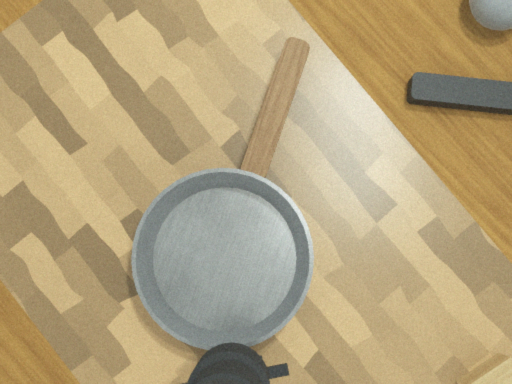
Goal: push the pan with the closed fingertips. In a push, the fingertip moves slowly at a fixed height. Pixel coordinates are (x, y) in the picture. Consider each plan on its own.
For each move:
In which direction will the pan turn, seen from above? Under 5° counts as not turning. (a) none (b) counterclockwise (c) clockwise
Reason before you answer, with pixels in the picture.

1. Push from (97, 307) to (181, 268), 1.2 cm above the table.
Center of mass: (227, 247)
Looking along the push, its line passes 0.1 cm left of the center of mass.
That leaves almost no lever to turn it.
Answer: a

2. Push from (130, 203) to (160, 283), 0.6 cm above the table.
Center of mass: (227, 247)
Looking along the push, its line passes 6.6 cm right of the center of mass.
Pushing on the right turns it counterclockwise.
Answer: b

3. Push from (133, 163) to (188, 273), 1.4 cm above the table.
Center of mass: (227, 247)
Looking along the push, its line passes 4.0 cm right of the center of mass.
Pushing on the right turns it counterclockwise.
Answer: b

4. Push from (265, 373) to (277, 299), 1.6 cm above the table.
Center of mass: (227, 247)
Looking along the push, its line passes 4.9 cm right of the center of mass.
Pushing on the right turns it counterclockwise.
Answer: b
